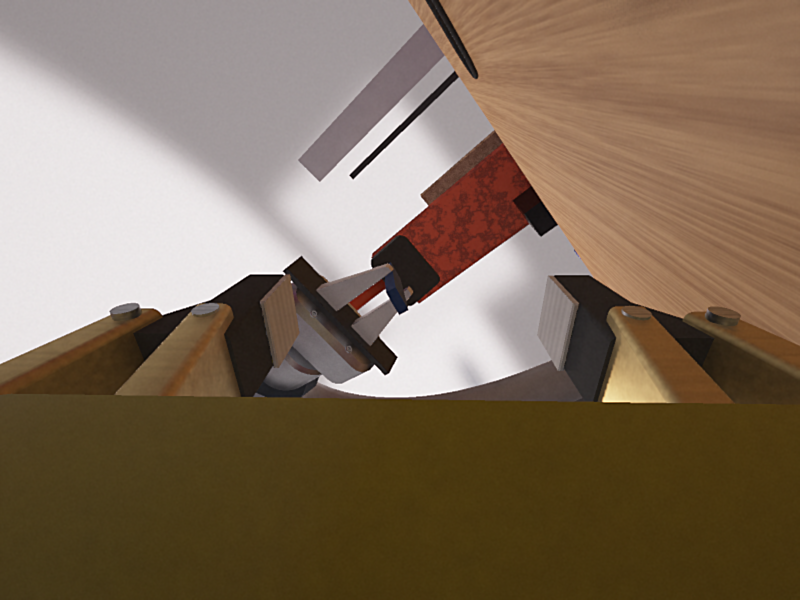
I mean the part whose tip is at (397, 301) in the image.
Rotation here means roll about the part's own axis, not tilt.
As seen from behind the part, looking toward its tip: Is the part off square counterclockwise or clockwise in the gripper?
Counterclockwise
